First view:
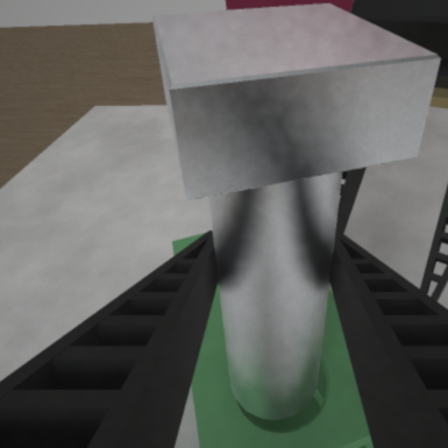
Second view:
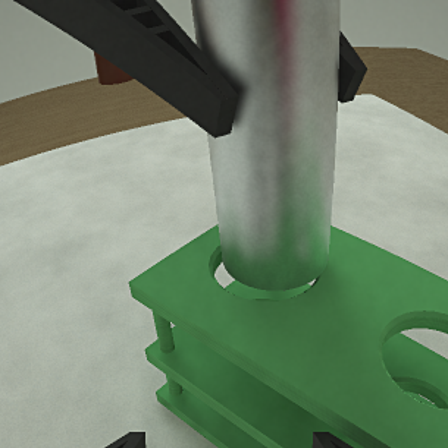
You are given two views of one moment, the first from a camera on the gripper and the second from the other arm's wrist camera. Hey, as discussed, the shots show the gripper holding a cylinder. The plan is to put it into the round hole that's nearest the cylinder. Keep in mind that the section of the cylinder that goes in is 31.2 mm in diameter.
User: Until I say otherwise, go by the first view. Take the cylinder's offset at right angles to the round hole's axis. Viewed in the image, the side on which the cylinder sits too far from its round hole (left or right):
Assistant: Left

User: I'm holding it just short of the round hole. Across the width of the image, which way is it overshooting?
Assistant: To the left.

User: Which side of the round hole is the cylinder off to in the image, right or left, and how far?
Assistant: Left, 2.5 mm

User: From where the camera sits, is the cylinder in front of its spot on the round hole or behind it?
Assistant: behind

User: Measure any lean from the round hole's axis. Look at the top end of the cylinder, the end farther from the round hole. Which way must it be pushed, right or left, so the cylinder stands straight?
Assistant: Left

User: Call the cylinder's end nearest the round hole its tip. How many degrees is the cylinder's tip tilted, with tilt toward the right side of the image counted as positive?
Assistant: -4°

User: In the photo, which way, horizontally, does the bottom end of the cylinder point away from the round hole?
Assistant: Left
